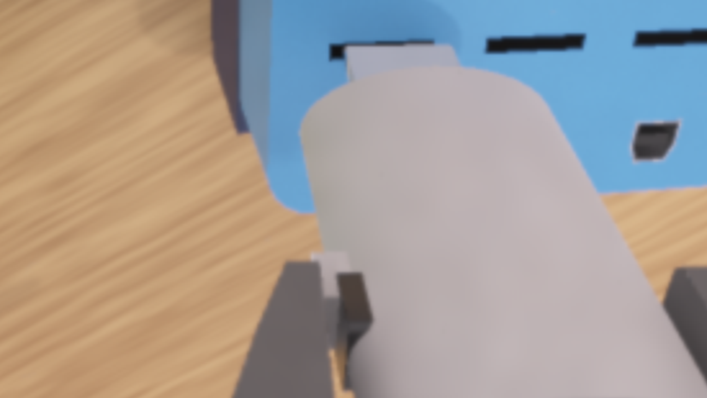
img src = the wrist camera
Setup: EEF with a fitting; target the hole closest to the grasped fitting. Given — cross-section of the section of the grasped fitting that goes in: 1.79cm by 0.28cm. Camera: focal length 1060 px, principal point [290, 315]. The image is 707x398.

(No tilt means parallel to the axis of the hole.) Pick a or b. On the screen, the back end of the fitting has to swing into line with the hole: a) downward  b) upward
b
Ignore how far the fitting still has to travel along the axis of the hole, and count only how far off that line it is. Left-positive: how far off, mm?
-2.1 mm
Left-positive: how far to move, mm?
2.1 mm
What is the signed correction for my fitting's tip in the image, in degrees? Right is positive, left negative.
-5°
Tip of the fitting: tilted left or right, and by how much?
Right by 5°
